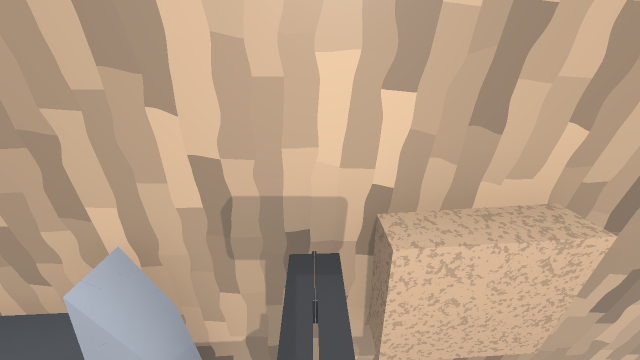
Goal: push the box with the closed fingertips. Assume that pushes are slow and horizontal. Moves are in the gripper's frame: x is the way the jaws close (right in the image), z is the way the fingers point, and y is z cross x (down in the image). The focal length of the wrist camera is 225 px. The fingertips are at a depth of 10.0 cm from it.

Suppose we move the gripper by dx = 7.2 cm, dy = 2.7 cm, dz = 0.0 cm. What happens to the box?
It slides along with almost no turn.

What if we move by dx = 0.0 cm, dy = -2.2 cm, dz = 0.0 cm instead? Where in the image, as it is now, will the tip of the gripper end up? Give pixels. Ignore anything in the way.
(313, 222)

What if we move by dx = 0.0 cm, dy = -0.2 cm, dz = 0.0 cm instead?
(314, 258)

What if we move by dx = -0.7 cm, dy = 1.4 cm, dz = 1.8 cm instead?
(301, 254)

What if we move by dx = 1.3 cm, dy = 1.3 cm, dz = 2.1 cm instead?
(338, 249)
